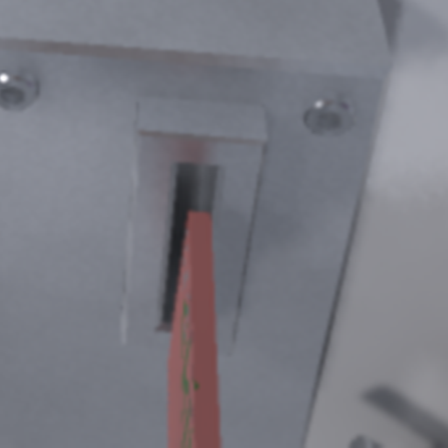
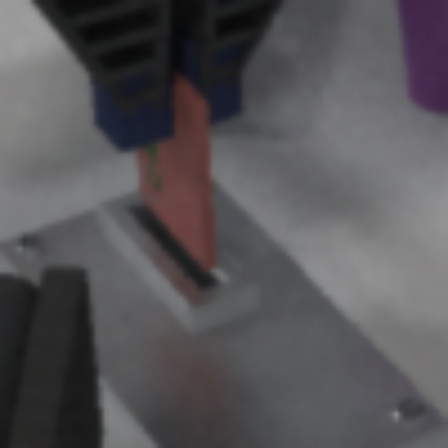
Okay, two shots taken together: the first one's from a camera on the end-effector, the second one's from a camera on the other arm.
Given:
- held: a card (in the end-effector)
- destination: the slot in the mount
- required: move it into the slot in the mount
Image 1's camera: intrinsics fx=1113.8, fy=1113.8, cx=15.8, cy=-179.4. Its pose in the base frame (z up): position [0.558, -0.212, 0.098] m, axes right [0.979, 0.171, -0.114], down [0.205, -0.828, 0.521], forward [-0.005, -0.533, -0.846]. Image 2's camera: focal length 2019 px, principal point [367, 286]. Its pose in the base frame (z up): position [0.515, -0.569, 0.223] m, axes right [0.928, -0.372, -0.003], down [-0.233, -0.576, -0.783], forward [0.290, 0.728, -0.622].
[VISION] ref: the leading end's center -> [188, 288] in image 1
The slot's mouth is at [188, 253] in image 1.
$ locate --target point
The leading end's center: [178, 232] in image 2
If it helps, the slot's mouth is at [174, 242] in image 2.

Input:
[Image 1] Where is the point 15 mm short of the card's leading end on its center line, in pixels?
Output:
[191, 432]
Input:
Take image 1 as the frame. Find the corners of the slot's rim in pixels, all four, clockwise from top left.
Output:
[177, 166], [219, 169], [198, 331], [161, 327]
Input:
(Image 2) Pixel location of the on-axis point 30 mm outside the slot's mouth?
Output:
[162, 90]
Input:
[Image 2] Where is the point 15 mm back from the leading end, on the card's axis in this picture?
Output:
[172, 157]
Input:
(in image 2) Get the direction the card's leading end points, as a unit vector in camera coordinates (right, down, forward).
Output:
[0.00, 0.79, 0.62]
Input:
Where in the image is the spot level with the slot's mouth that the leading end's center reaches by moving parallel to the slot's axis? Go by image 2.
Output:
[179, 247]
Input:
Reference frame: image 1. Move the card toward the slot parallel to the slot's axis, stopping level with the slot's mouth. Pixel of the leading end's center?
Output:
[187, 262]
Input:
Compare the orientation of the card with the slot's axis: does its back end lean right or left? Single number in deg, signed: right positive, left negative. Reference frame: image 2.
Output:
0
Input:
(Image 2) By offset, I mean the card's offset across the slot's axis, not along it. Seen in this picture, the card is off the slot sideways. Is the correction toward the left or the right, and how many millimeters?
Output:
Toward the left, 0.7 mm
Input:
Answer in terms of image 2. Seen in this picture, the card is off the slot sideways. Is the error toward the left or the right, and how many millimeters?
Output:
Toward the right, 0.7 mm
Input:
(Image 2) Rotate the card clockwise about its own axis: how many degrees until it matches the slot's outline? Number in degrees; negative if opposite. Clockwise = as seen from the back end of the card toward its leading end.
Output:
-1
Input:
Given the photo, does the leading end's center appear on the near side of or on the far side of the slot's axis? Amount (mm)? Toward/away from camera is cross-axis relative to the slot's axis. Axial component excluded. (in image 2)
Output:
Near side, 1.3 mm
